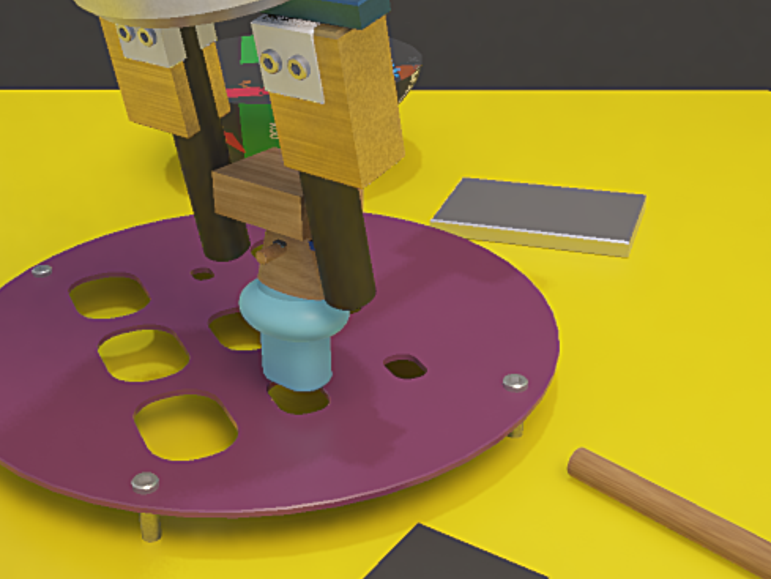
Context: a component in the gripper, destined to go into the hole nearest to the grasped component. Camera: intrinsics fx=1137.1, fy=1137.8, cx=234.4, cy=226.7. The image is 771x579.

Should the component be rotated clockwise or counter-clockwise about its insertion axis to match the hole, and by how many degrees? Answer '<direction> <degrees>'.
clockwise 24.8
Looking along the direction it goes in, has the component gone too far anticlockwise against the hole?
Yes
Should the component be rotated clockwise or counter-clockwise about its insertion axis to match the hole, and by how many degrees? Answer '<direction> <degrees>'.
clockwise 24.8
